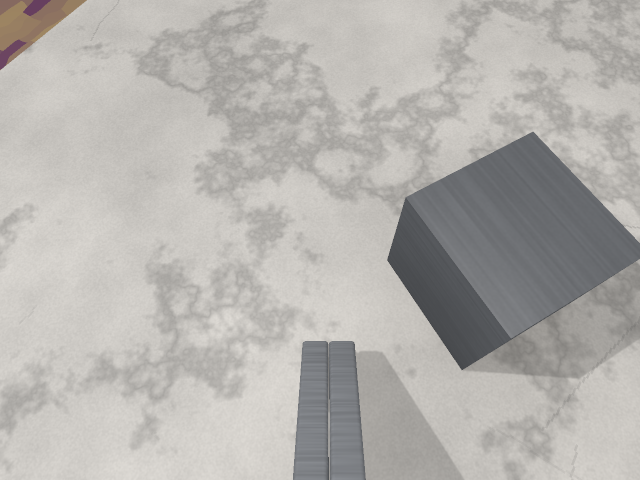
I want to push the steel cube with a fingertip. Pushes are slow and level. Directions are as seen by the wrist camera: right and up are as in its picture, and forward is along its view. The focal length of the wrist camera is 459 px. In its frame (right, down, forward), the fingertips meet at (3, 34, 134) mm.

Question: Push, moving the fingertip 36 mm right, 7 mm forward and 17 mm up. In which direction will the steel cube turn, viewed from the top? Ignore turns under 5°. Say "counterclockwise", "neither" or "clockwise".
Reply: neither
